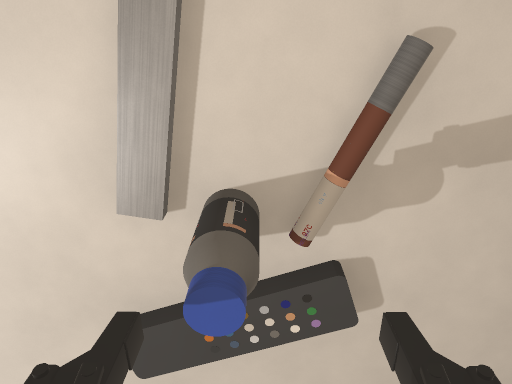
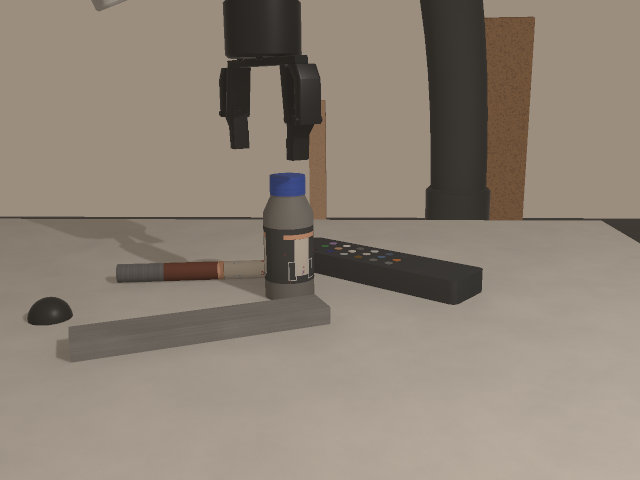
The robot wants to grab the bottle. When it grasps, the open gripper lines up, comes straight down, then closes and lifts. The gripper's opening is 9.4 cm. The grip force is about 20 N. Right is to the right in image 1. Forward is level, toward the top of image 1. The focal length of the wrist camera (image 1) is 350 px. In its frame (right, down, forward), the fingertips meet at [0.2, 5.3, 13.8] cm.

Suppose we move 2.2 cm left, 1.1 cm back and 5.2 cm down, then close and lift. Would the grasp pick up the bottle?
Yes.
